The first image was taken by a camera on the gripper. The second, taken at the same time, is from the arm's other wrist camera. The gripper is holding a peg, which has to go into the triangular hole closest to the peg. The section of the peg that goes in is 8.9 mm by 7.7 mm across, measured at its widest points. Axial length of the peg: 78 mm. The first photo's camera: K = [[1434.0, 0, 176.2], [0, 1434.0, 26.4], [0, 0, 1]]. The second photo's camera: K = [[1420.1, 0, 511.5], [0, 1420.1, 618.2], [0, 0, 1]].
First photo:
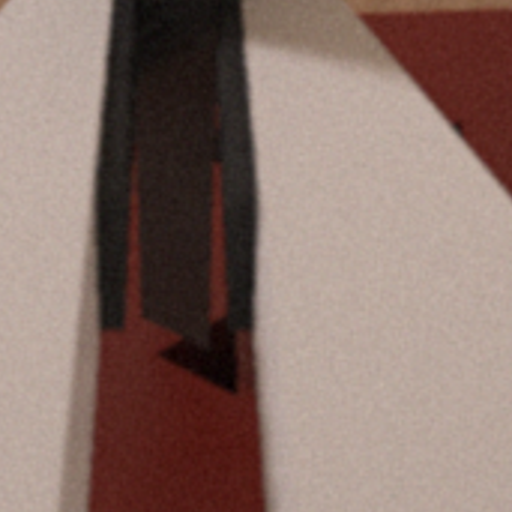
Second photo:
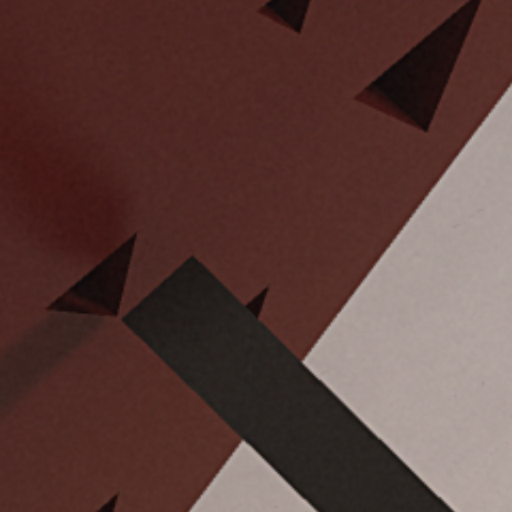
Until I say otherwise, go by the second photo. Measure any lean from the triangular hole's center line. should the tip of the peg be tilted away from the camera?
yes

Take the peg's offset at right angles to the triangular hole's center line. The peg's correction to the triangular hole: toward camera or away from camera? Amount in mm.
Toward camera, 1.5 mm.

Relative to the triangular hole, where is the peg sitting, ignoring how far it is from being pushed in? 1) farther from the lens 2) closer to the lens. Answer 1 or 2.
1

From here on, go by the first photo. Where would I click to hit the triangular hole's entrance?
[209, 352]

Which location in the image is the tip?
[186, 317]

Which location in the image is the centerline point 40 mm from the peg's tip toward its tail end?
[187, 70]

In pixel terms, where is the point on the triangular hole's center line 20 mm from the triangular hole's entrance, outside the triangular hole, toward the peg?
[203, 270]

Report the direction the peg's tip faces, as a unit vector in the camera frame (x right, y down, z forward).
[0.00, 0.72, 0.69]

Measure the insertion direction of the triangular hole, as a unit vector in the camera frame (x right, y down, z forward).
[0.05, 0.60, 0.79]

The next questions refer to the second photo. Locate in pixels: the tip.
[159, 296]

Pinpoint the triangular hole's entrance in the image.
[100, 286]

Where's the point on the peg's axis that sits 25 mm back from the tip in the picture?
[353, 486]

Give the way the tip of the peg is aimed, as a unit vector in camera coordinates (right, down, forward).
[-0.71, -0.70, -0.01]

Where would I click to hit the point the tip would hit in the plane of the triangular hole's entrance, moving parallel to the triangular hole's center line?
[130, 267]

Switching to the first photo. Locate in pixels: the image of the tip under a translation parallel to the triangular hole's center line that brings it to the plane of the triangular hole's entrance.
[187, 332]
